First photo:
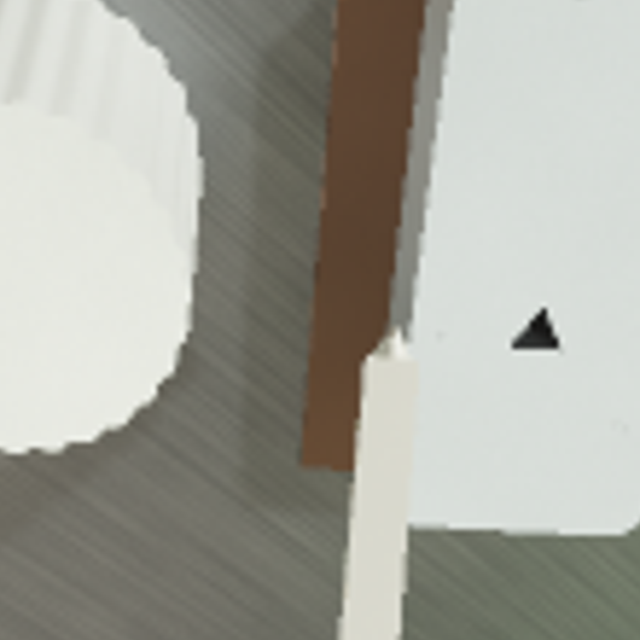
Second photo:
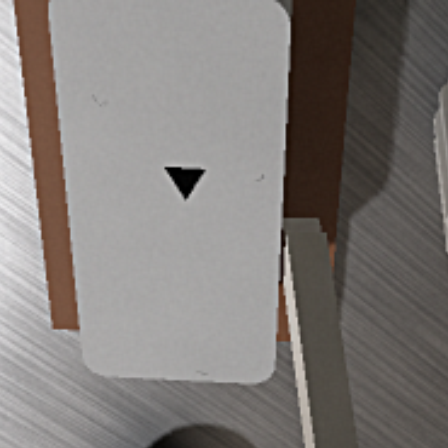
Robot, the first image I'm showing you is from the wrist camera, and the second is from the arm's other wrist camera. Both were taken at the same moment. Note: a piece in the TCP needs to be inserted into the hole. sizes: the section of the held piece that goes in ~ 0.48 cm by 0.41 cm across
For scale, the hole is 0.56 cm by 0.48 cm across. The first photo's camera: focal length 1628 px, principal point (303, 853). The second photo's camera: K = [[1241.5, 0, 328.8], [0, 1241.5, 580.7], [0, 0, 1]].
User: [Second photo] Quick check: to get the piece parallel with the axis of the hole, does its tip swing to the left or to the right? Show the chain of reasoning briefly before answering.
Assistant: Tip at (299, 225)
30 mm back along its center line: (319, 366)
If it were straight, that would be at (297, 372)
The difference has a component of 21.6 px to the right
At about 8.79 px/mm, that's 21.6 / 8.79 = 2.5 mm
Its tail end leans asin(2.5 / 30) = 5° that way, so its tip points to the left
Final answer: Right
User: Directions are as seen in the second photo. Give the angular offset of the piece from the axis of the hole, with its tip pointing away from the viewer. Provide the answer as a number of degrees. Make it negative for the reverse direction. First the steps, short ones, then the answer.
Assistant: If it were straight, the piece would be seen about 32° from end-on
It's seen about 31° from end-on
Its tail end leans 32 - 31 = 1° toward the viewer, so its tip points away from the viewer
Final answer: 1
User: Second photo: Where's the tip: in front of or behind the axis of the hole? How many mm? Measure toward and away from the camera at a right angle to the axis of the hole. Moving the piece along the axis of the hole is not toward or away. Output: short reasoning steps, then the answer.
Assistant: The second photo: tip at (299, 225), hole at (185, 179)
The first photo: tip at (392, 346), hole at (538, 334)
Let g be the gap along the axis, d the offset away from the second photo's camera, and s the offset to the right in the second photo
s ≈ 15.3 mm
In the second photo it looks 3.1 mm out along the axis: 0.51 g + 0.85 d - 0.07 s = 3.1
In the first photo it looks -2.2 mm out along the axis: 0.52 g - 0.79 d - 0.32 s = -2.2
Solving: g = 6.6 mm, d = 0.9 mm
Final answer: Behind, 0.9 mm
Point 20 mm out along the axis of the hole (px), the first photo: (559, 450)
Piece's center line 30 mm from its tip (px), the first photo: (376, 543)
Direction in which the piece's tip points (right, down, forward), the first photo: [0.08, -0.76, 0.65]
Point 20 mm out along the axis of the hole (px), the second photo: (173, 266)
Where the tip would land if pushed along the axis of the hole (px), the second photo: (300, 197)
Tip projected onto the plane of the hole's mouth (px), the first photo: (389, 310)
